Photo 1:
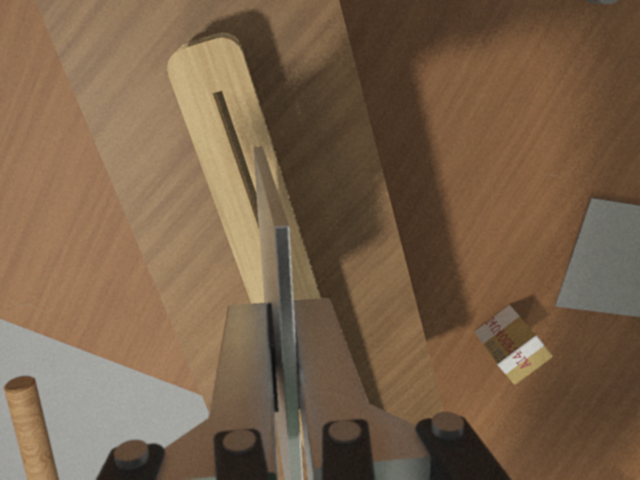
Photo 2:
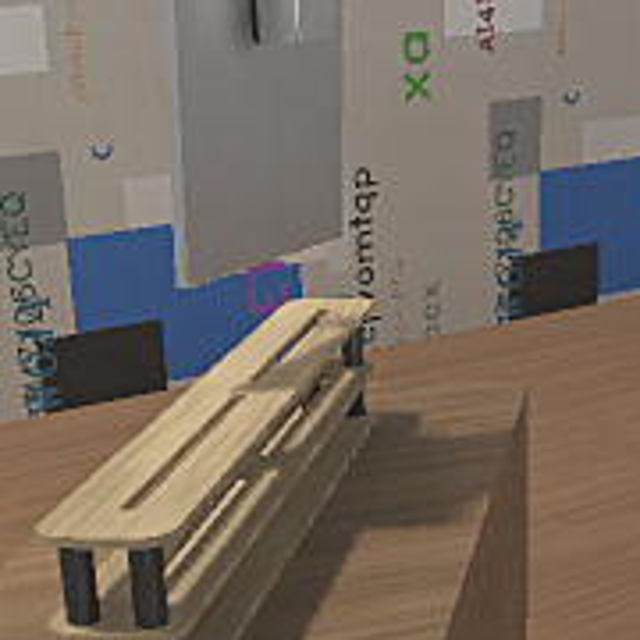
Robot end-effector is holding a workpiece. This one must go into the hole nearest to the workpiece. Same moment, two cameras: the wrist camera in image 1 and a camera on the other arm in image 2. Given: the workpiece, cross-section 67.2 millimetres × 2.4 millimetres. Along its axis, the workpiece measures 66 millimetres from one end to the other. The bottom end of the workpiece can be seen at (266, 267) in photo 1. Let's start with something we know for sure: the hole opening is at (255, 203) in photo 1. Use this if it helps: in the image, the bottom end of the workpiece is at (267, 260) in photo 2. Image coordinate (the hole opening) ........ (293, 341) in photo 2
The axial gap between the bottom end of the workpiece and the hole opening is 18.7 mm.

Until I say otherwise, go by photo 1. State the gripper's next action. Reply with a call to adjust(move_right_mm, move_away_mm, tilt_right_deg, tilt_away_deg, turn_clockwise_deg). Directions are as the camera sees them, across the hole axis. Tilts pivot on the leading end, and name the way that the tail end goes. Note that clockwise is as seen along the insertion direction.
adjust(-1.3, -12.7, -2, 1, -14)
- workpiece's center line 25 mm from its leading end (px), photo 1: (273, 305)
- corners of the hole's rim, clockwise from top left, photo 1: (212, 93), (222, 90), (292, 299), (283, 302)
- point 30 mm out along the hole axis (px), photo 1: (258, 238)
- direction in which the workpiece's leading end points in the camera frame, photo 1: [-0.15, -0.33, 0.93]
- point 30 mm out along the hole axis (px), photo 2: (285, 192)
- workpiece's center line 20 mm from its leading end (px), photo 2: (264, 154)
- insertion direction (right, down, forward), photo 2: [0.06, 0.91, 0.40]
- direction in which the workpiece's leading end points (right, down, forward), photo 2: [0.02, 0.91, 0.40]
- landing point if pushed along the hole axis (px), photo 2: (273, 355)
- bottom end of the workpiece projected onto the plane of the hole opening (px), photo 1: (263, 243)
